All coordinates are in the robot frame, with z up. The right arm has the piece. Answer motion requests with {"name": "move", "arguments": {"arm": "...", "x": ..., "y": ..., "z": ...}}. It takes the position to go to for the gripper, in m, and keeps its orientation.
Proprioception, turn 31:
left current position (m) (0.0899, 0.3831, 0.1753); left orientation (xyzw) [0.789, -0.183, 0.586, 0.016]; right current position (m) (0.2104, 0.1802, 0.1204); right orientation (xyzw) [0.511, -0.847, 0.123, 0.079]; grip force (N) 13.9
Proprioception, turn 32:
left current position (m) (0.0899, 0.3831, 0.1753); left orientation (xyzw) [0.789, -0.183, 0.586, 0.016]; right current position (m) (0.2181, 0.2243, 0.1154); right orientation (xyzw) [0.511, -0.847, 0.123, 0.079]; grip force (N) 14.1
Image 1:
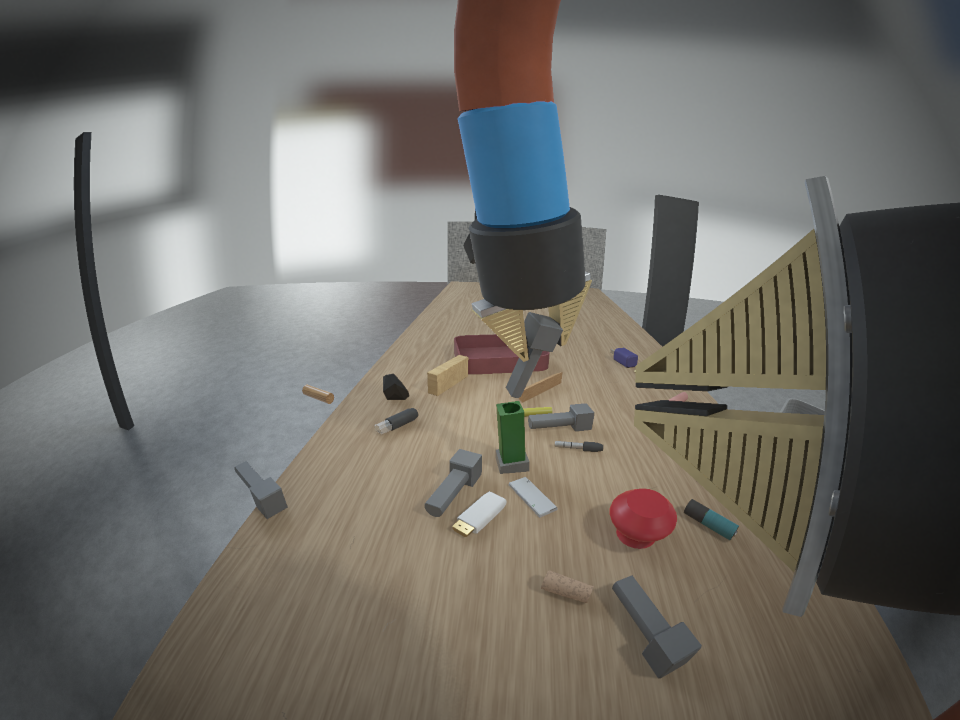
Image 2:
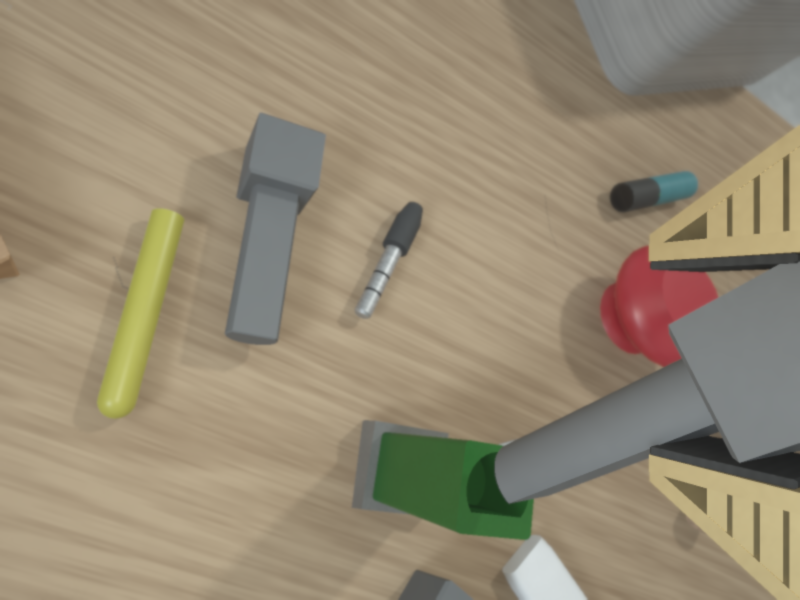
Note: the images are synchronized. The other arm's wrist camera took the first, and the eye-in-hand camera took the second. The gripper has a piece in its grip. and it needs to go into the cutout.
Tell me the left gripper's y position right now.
0.3831
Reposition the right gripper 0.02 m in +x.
{"name": "move", "arguments": {"arm": "right", "x": 0.2381, "y": 0.2243, "z": 0.1154}}
